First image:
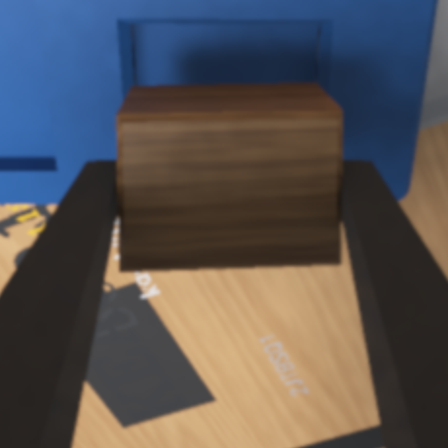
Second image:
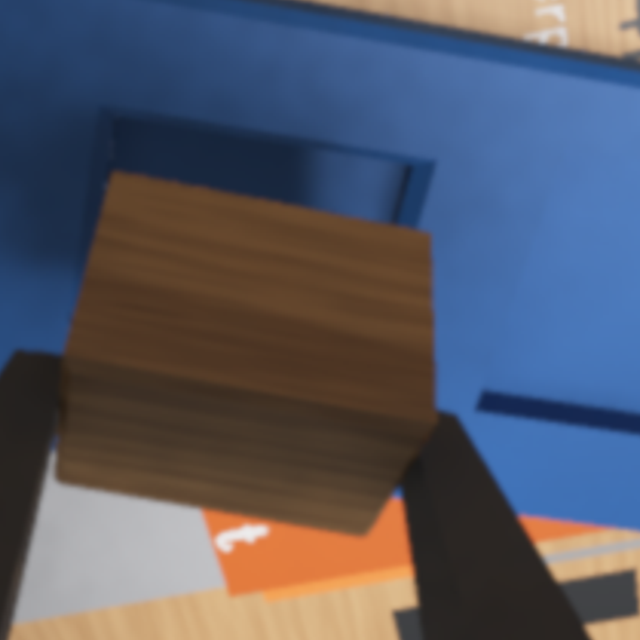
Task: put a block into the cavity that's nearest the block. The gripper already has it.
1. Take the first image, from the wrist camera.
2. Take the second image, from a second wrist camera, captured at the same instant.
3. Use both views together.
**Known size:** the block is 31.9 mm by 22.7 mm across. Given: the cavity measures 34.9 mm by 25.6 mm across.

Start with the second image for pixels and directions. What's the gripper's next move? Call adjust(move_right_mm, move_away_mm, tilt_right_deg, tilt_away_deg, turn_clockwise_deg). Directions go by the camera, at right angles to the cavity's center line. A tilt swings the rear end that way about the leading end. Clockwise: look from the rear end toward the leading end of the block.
adjust(-0.9, 4.4, 7, -20, 0)
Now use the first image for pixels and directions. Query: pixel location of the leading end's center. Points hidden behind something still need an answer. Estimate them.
(225, 147)
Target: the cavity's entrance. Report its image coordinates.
(225, 89)
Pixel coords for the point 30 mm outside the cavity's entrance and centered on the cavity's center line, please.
(223, 200)
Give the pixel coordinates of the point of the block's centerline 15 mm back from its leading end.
(228, 175)
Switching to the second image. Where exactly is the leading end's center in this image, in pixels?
(254, 264)
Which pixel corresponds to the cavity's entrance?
(246, 244)
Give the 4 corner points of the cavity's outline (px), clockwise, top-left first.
(114, 122), (416, 173), (364, 353), (86, 311)
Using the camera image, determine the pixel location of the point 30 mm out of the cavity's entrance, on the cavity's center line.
(248, 413)
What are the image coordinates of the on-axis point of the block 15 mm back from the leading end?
(238, 387)
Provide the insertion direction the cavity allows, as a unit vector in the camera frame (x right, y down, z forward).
[-0.01, -0.41, 0.91]
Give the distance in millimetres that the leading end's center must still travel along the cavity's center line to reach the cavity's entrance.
11.5 mm
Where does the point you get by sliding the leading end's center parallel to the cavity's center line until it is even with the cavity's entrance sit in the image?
(253, 211)
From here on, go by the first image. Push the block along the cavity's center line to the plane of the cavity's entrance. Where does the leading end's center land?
(225, 109)
